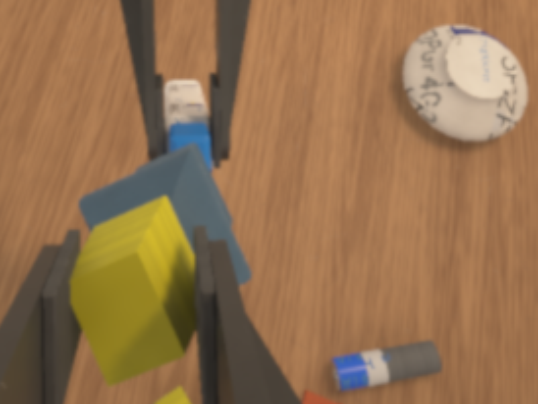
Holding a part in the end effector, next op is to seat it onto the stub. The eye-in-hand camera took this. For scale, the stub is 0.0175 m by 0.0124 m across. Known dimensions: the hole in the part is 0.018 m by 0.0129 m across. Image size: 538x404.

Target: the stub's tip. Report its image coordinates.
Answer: (190, 165)

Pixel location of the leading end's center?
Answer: (184, 195)

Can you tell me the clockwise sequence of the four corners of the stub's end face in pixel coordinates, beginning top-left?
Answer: (175, 142), (204, 142), (205, 188), (176, 189)

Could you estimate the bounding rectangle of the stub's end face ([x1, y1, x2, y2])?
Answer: [175, 142, 205, 189]

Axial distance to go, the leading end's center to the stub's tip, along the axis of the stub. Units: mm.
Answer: Can't tell exactly when looking along the axis: roughly 18 to 40 mm. A side view would settle it.

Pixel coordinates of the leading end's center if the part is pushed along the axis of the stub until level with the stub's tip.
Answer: (182, 166)

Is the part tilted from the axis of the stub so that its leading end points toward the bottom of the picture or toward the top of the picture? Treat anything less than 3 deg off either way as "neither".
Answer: neither

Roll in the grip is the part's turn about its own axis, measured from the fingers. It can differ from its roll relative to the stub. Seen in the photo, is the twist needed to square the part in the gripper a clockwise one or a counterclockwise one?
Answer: It's a clockwise twist.

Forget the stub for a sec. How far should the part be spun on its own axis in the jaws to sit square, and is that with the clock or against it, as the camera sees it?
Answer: 24.7 degrees with the clock

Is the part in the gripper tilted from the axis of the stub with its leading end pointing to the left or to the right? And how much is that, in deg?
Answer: 10.2 deg right

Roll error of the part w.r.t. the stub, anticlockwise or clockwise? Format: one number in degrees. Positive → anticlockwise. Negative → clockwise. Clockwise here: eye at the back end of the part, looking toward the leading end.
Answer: +24.7

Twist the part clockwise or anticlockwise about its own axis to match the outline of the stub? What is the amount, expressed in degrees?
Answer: 24.7 deg clockwise

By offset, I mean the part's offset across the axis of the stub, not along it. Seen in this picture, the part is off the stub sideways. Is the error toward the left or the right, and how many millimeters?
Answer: Toward the left, 2.5 mm

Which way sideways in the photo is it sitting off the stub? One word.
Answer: left

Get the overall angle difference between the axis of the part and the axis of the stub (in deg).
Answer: 10.2
